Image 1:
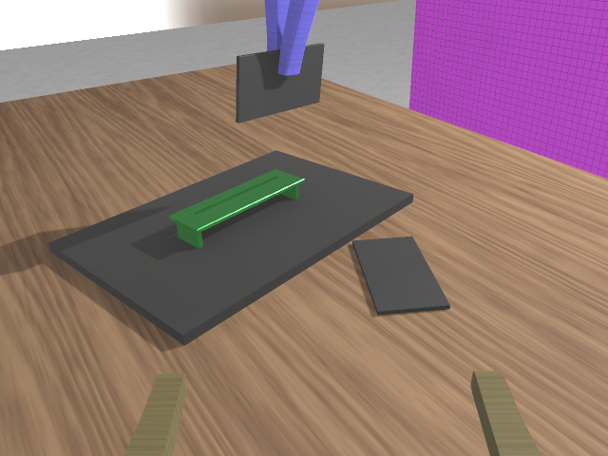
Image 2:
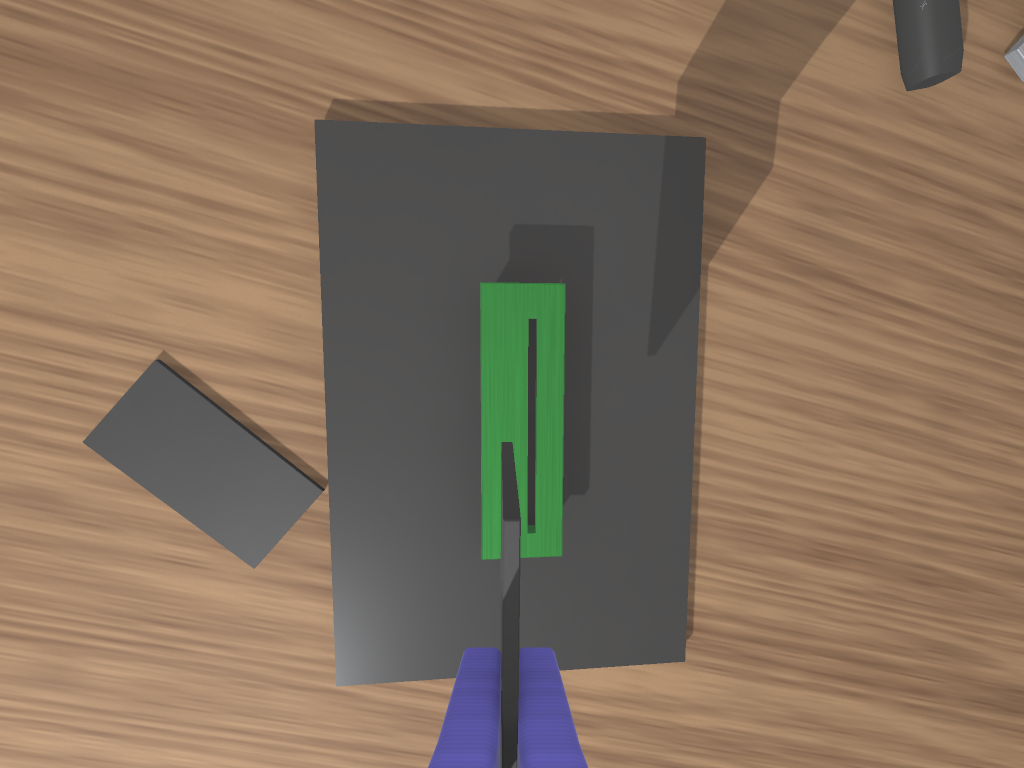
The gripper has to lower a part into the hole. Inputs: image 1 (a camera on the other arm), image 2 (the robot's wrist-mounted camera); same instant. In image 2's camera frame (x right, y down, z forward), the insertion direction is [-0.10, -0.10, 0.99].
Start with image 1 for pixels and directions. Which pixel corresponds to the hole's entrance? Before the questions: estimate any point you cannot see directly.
(238, 194)
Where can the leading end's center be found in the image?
(280, 111)
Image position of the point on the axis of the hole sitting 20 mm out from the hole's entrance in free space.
(236, 163)
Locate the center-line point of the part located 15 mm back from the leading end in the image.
(281, 85)
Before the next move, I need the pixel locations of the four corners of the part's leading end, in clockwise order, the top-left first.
(236, 122), (316, 101), (318, 102), (239, 123)
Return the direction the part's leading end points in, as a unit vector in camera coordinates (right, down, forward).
[-0.07, 0.87, 0.48]
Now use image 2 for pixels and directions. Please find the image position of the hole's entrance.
(532, 428)
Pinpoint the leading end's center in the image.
(505, 593)
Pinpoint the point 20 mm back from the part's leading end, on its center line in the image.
(507, 663)
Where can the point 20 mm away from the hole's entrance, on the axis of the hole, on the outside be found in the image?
(542, 442)
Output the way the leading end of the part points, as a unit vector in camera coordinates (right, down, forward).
[-0.03, -0.16, 0.99]
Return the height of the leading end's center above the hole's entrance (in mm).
46.7
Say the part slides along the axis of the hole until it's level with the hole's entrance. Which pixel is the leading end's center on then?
(492, 512)
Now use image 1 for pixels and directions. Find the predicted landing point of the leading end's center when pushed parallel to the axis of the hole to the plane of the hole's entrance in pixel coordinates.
(283, 185)
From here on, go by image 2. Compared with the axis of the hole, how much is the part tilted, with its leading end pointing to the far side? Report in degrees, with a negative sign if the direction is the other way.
-2
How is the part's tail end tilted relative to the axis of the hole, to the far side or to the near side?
far side
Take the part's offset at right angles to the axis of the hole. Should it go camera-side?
Yes.
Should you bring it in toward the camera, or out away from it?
In toward the camera
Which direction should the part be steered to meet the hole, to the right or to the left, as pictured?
It should be steered to the right.
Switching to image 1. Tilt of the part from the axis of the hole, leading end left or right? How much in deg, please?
5° left
